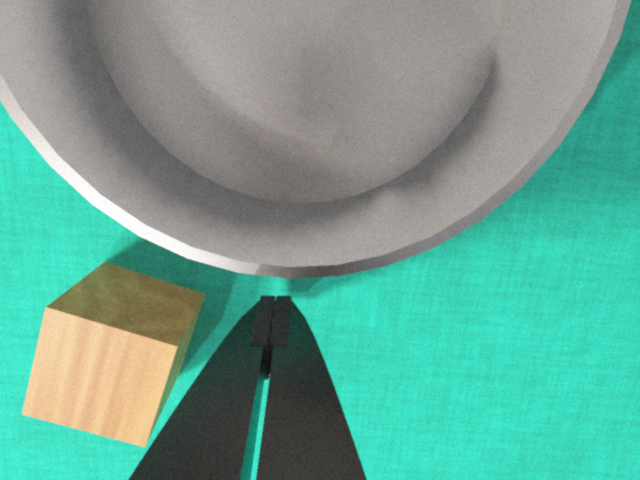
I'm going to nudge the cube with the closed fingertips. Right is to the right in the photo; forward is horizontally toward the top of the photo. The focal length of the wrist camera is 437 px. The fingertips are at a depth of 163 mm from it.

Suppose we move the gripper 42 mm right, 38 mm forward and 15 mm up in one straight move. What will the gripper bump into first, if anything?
The pan
